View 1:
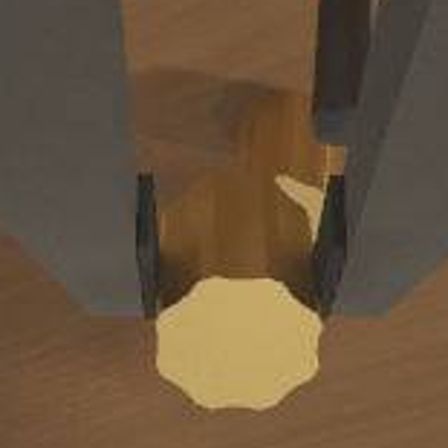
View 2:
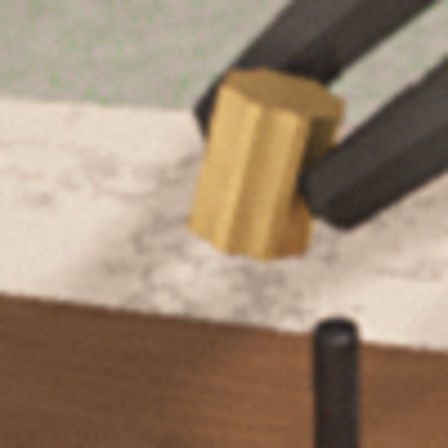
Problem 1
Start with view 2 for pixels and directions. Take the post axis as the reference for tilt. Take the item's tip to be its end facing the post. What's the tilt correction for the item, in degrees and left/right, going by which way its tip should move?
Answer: 14.5° right

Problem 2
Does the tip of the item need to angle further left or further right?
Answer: Further right

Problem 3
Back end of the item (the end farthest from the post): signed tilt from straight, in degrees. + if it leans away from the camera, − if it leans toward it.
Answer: 5.1°

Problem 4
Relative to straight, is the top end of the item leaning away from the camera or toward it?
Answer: It leans 5.1 degrees away from the camera.

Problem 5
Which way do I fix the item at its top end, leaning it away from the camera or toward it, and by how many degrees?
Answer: Toward the camera, 5.1°

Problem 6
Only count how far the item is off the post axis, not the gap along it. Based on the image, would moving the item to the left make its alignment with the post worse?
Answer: Yes

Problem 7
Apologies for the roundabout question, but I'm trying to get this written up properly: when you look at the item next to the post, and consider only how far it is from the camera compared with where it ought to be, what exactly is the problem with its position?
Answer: It's too far from the camera

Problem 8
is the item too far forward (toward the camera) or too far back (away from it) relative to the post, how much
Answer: too far back, 5.0 mm

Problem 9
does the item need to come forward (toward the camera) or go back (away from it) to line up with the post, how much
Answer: forward, 5.0 mm
